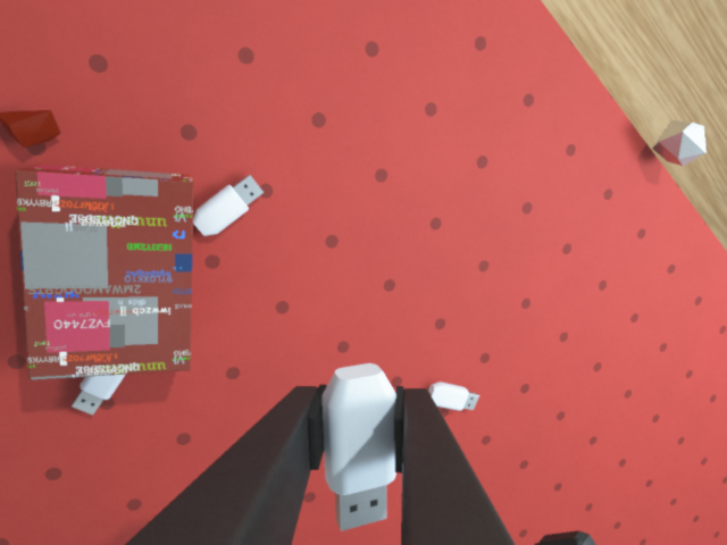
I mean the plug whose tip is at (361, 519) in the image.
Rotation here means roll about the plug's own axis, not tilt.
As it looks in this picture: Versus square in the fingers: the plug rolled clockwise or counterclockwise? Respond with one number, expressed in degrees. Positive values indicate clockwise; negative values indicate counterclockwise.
-25
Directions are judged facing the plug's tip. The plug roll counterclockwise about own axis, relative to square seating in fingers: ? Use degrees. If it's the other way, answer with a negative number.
-25
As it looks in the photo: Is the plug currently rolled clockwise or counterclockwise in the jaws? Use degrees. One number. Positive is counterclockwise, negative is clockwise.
25
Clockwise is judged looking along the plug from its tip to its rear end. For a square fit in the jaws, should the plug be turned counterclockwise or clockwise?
Counterclockwise
